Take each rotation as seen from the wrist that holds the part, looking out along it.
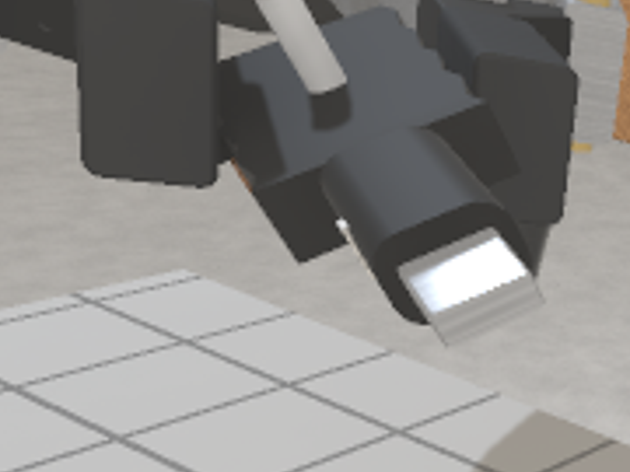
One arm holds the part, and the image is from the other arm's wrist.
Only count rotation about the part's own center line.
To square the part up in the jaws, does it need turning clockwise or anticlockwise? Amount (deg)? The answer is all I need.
30° anticlockwise

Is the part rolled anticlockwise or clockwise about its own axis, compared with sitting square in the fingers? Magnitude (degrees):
30° clockwise
